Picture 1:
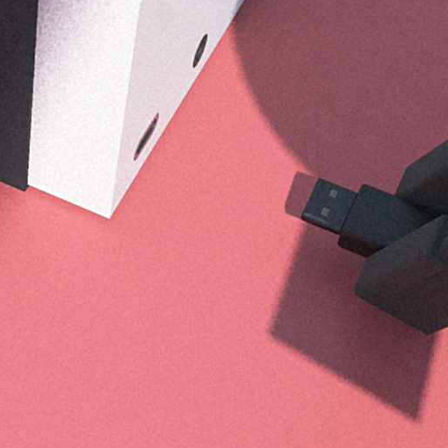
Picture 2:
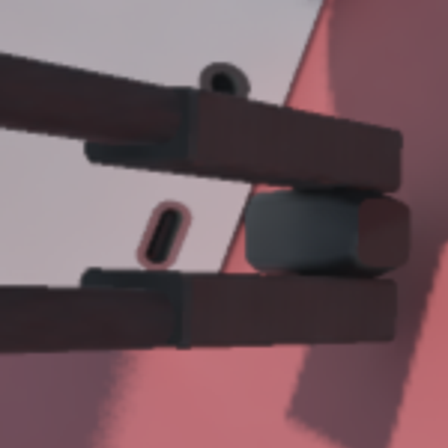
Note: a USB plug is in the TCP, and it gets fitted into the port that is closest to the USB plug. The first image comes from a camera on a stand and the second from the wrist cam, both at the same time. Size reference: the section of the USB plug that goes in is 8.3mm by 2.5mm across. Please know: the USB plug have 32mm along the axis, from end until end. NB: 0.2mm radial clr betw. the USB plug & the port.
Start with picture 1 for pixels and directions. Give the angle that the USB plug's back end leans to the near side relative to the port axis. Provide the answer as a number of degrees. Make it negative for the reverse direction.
0
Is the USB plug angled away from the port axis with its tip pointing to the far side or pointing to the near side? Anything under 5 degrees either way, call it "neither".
neither
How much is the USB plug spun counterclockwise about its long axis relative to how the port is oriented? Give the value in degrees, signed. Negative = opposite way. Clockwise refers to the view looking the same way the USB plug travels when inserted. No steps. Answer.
+16
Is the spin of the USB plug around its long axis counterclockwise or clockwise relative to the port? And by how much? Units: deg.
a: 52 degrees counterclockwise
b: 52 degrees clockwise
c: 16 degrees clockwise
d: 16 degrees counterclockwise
d
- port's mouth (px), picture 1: [146, 136]
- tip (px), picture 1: [309, 198]
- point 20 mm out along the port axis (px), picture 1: [253, 179]
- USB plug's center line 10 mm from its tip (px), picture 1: [366, 221]
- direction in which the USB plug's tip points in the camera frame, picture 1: [-0.89, -0.38, 0.27]
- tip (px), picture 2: [255, 233]
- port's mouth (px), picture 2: [164, 235]
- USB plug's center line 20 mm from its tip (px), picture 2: [333, 233]
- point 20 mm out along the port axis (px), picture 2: [226, 235]
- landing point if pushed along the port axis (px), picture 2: [159, 233]
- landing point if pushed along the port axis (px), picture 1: [146, 133]
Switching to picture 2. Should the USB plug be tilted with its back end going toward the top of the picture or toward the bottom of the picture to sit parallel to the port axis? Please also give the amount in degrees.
0 degrees
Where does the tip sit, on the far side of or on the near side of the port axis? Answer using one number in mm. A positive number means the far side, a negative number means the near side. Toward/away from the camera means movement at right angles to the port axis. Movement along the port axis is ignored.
-1
